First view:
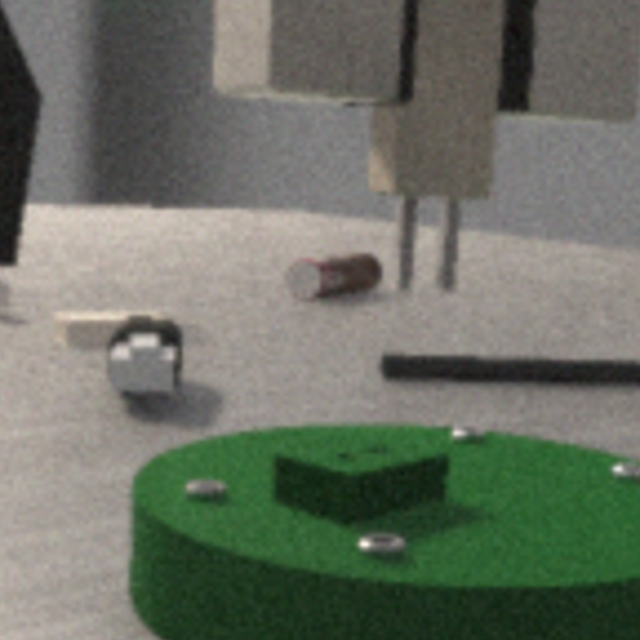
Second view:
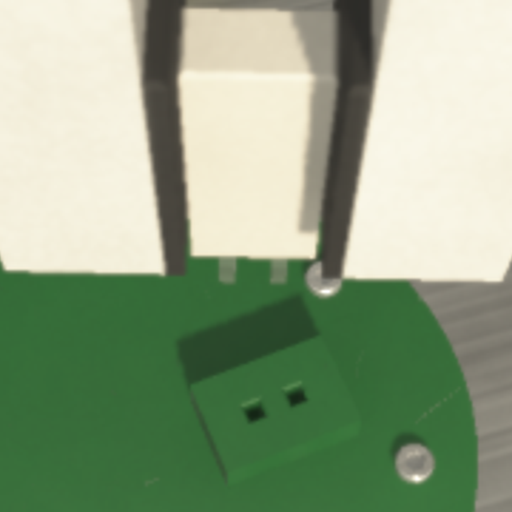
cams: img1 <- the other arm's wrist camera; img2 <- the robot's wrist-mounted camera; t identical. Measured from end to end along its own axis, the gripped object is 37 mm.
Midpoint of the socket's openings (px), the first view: [363, 453]
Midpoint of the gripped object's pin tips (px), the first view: [423, 290]
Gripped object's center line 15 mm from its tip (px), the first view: [432, 144]
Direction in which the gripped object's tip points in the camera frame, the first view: [-0.06, 0.98, 0.17]
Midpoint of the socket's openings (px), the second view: [275, 402]
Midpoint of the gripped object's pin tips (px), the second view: [253, 276]
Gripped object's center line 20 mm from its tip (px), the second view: [255, 169]
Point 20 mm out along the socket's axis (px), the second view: [280, 329]
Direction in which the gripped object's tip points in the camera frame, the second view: [-0.01, 0.38, 0.93]
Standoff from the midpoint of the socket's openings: 18.8 mm
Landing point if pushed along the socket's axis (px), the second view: [251, 350]
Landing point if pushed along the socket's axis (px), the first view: [412, 465]
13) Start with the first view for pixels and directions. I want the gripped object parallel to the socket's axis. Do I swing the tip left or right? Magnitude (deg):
0°
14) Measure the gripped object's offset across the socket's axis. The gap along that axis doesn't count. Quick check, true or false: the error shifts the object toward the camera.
True
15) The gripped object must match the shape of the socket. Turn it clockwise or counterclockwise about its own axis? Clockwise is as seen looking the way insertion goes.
Counterclockwise
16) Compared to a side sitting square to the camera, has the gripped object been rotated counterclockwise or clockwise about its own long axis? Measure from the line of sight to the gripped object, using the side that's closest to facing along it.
Counterclockwise
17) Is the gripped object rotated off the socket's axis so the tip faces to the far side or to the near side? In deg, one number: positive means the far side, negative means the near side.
0
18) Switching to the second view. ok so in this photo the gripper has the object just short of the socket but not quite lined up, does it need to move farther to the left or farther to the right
farther to the right
